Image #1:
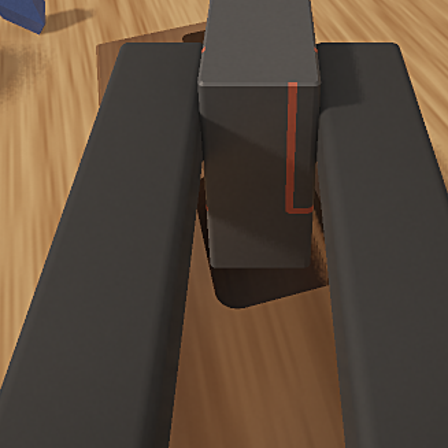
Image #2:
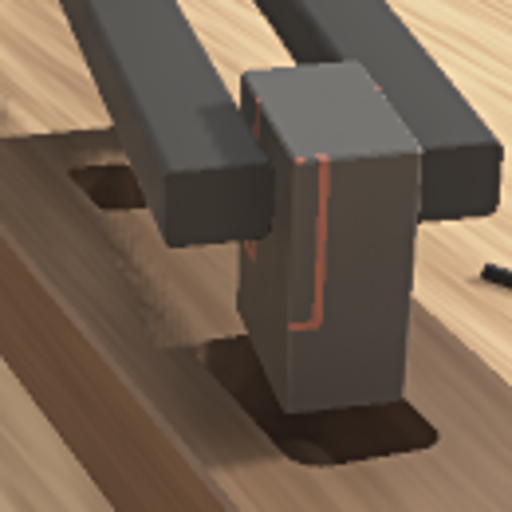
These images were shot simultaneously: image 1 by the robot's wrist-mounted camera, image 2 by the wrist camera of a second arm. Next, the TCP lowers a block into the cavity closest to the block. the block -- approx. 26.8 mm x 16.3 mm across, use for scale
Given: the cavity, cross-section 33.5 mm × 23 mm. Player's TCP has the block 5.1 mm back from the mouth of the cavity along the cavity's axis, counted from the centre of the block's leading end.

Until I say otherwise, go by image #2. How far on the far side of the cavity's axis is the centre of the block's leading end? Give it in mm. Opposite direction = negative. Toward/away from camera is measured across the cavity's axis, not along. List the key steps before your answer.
Image #2: lower end at (317, 354), cavity at (314, 392)
Image #1: lower end at (260, 210), cavity at (264, 223)
Let g be the gap along the axis, d the offset away from image #2's camera, and s the offset to the right in image #2
s ≈ -0.4 mm
In image #2 it looks 5.1 mm out along the axis: 0.87 g + 0.5 d = 5.1
In image #1 it looks 2.4 mm out along the axis: 0.68 g - 0.65 d + 0.33 s = 2.4
Solving: g = 5.1 mm, d = 1.4 mm
Answer: 1.4

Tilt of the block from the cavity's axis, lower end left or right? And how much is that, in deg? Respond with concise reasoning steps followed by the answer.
Lower end at (317, 354)
30 mm back along its center line: (327, 152)
If it were straight, that would be at (349, 148)
The difference has a component of 21.3 px left
At about 7.91 px/mm, that's 21.3 / 7.91 = 2.7 mm
Its tail end leans asin(2.7 / 30) = 5° that way, so its lower end points right
Answer: 5° right

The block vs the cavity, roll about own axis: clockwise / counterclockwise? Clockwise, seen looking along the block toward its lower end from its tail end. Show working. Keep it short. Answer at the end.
Across its lower end, its midline runs from (261, 360) to (372, 347)
Matched to the cavity, that would run from (266, 367) to (367, 341)
So it's rolled about 13° clockwise
Answer: clockwise

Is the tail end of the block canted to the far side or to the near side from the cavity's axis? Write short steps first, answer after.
Lower end at (317, 354)
30 mm back along its center line: (327, 152)
If it were straight, that would be at (349, 148)
The difference has a component of 6.1 px to the near side
At about 3.08 px/mm, that's 6.1 / 3.08 = 2.0 mm
Its tail end leans asin(2.0 / 30) = 4° that way, so its lower end points to the far side
Answer: near side
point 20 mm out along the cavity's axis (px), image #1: (251, 142)
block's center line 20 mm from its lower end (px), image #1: (260, 121)
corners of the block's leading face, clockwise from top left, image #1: (221, 163), (300, 163), (307, 267), (212, 267)
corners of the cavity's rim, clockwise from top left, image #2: (184, 343), (327, 322), (451, 444), (299, 472)
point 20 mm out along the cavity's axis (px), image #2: (335, 259)
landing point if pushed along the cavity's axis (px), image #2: (312, 386)
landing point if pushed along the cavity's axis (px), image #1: (263, 229)

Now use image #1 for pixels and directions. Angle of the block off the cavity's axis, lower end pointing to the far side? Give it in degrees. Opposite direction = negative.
-1
